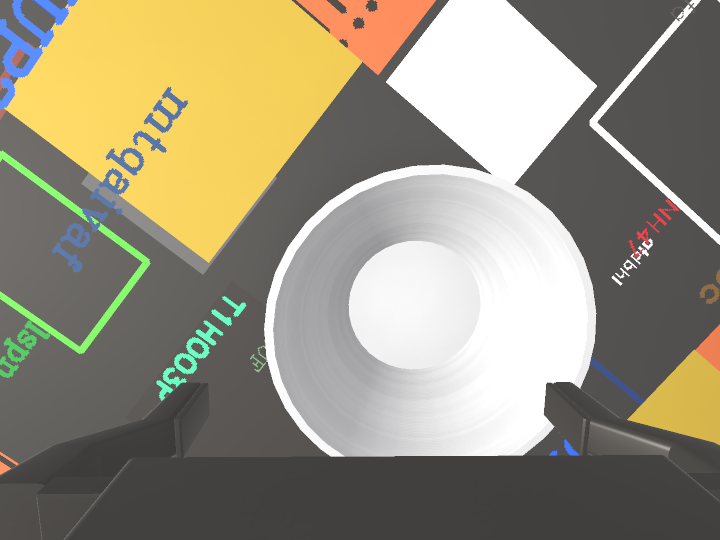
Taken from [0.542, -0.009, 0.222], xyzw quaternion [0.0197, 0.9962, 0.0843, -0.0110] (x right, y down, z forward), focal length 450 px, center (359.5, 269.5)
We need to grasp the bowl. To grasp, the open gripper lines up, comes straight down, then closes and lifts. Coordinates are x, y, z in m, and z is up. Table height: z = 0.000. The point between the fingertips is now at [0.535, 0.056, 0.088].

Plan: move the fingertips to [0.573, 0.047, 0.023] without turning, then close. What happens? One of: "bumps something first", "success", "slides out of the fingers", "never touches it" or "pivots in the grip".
pivots in the grip
